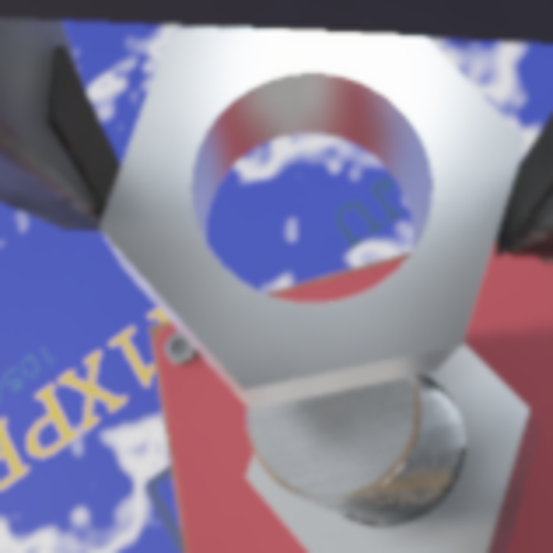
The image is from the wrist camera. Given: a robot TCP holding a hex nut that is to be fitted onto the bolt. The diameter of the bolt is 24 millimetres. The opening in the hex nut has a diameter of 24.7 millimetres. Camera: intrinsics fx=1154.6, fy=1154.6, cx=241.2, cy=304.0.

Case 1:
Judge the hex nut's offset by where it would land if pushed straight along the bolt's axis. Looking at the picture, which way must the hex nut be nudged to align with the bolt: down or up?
Down

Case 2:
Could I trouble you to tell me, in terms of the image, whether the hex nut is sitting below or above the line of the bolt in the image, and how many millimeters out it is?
Above, 19 mm

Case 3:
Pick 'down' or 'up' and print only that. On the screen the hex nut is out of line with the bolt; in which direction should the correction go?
down

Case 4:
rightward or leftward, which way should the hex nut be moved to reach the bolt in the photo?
leftward

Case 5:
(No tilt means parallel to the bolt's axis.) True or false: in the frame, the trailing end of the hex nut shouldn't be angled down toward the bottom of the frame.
True

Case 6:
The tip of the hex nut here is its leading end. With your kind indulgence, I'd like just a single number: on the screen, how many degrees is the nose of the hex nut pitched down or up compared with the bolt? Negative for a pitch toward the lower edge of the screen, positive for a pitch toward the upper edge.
+5°

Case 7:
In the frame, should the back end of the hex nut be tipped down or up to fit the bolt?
up

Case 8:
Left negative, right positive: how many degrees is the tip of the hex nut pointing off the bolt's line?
-17°

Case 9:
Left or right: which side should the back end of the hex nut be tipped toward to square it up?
Left
